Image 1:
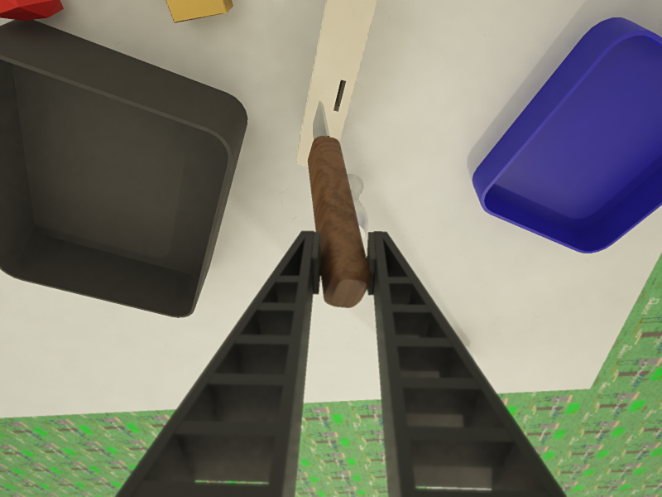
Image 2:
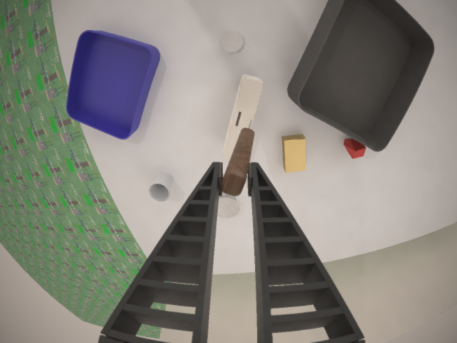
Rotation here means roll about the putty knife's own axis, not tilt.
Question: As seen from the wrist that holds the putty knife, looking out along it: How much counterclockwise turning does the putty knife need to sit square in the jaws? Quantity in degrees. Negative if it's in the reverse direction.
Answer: 17
